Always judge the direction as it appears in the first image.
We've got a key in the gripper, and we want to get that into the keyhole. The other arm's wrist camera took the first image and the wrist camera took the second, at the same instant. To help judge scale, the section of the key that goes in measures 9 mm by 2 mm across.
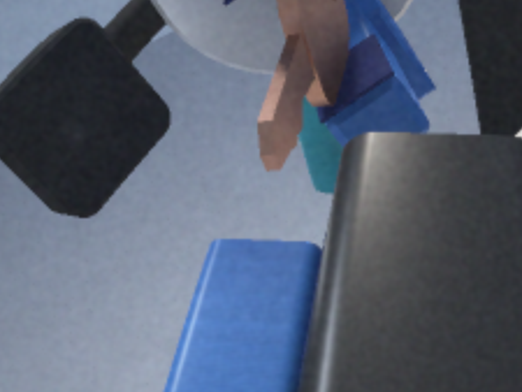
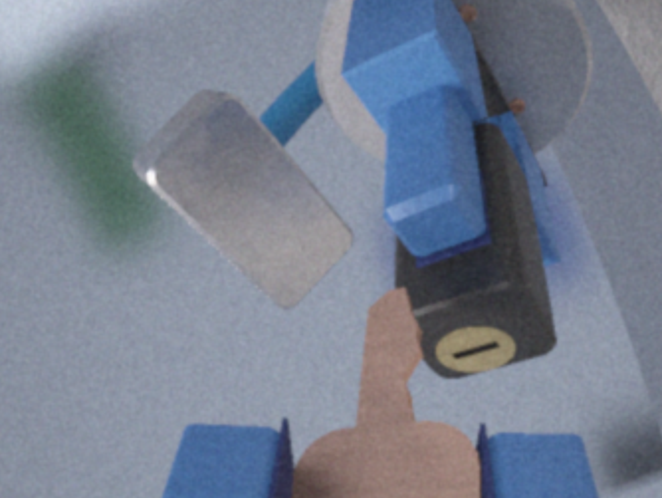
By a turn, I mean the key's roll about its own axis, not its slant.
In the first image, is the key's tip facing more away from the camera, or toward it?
Toward
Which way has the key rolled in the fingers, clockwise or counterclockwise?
Clockwise
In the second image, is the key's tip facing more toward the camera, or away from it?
Away
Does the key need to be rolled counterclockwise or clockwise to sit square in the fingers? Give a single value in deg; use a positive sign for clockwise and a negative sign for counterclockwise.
-21
